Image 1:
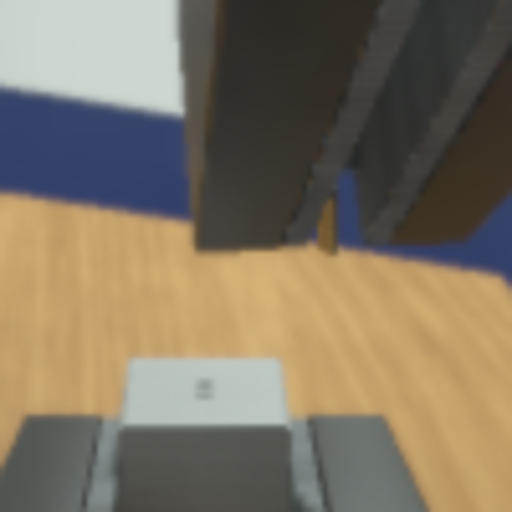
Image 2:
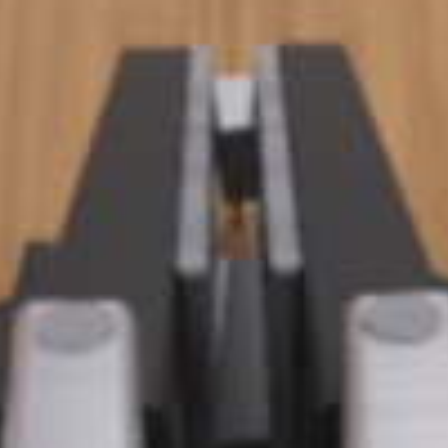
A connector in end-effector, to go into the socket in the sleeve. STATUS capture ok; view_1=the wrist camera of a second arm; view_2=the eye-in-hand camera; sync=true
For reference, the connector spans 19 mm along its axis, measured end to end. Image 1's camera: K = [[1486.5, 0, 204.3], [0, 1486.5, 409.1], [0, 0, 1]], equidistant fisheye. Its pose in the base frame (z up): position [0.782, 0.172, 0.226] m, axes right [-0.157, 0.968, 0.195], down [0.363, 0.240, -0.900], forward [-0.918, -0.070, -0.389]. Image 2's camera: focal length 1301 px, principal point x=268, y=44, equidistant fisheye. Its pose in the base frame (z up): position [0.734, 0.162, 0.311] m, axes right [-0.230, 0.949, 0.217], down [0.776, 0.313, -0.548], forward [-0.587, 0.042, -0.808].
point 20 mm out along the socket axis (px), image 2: x=139, y=165
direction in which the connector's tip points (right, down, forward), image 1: [0.02, 0.95, 0.31]
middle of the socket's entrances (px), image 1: x=204, y=388
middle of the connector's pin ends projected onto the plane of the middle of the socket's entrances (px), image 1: x=323, y=388
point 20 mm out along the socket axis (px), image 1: x=204, y=141
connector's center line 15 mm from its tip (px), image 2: x=235, y=129
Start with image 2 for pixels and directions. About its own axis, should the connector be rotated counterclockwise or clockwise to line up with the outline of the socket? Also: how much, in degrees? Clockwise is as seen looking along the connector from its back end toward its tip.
Hard to tell from this view: somewhere between 45° clockwise and 5° clockwise. A closer look or another angle would help.
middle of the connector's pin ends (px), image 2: x=237, y=216
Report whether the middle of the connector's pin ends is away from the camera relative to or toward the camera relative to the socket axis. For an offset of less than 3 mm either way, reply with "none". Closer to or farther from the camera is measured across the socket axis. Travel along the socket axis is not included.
none
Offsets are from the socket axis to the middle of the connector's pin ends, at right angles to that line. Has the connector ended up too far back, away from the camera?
No
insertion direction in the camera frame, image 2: [-0.02, 0.60, 0.80]
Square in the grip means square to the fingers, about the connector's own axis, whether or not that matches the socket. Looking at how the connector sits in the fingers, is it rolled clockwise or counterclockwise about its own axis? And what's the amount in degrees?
Can't tell exactly from this view: probably between 23° clockwise and 17° counterclockwise. A closer look or another angle would help.
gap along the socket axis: 11.3 mm
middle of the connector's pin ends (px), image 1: x=327, y=252
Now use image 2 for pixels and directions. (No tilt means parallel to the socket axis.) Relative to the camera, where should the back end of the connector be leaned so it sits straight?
Toward the camera
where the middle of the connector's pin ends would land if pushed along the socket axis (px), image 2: x=236, y=266
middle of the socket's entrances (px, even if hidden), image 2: x=150, y=260
